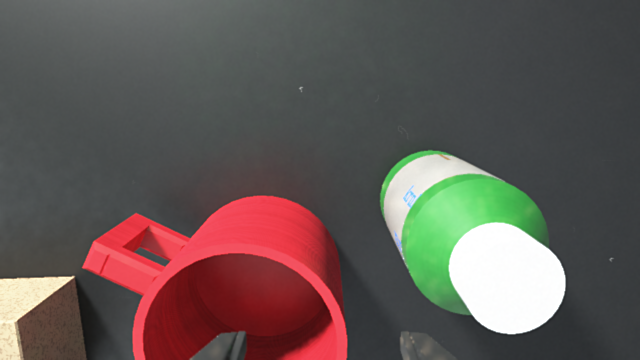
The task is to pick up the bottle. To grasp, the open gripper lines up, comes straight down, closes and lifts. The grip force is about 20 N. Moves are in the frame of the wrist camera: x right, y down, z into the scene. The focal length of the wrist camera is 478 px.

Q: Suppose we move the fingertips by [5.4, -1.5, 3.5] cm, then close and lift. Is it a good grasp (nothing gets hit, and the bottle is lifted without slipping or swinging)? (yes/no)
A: yes

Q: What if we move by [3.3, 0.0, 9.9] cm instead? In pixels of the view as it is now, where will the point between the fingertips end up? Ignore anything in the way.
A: [395, 267]

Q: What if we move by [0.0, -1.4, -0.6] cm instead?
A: [323, 289]

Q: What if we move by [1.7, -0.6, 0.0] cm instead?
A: [390, 313]

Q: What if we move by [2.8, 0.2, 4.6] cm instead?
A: [403, 299]
